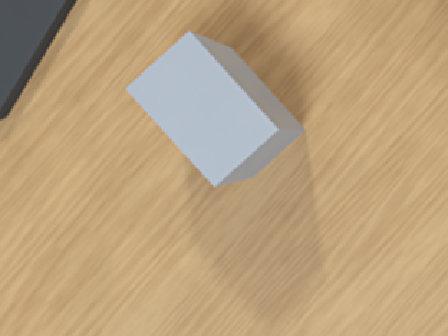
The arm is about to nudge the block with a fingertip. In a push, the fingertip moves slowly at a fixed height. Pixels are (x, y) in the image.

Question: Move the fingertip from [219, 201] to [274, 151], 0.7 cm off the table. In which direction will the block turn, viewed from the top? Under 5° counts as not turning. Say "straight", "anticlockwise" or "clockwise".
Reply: anticlockwise
